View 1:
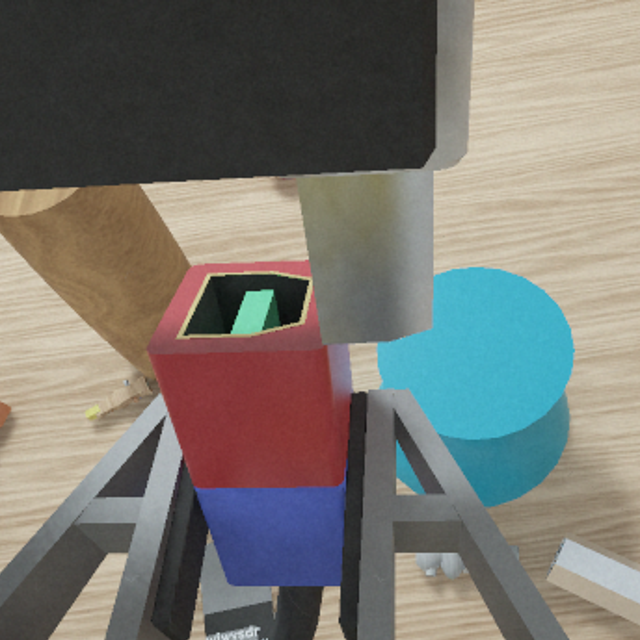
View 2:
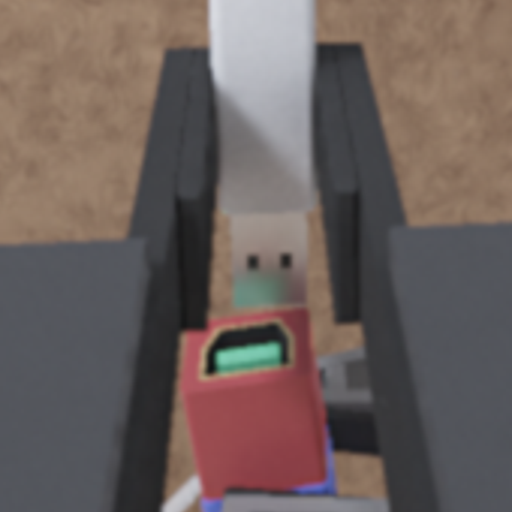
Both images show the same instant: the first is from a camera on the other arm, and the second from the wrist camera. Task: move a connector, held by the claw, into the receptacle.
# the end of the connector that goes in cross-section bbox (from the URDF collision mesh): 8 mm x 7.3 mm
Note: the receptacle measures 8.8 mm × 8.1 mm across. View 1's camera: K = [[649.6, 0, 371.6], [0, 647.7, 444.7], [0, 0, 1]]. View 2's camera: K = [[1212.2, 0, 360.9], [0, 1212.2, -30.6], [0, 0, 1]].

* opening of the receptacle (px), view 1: (251, 302)
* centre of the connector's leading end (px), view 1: (378, 307)
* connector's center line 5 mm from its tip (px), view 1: (374, 244)
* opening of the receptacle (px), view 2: (247, 347)
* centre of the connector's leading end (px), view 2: (270, 289)
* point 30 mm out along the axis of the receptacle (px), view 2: (201, 81)
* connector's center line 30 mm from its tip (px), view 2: (263, 35)
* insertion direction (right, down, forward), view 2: [0.12, 0.95, 0.29]
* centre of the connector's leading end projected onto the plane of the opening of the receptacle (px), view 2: (271, 294)
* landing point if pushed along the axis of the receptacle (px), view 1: (378, 315)

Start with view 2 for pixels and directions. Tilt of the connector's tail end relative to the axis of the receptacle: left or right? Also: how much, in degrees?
right, 7°

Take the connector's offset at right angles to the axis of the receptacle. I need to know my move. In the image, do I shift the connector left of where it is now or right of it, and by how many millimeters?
Left of it, 3 mm

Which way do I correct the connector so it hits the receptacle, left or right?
left

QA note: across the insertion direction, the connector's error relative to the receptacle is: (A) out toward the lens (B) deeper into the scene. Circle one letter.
B

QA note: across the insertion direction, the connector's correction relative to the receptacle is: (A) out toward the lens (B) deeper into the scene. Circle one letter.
A
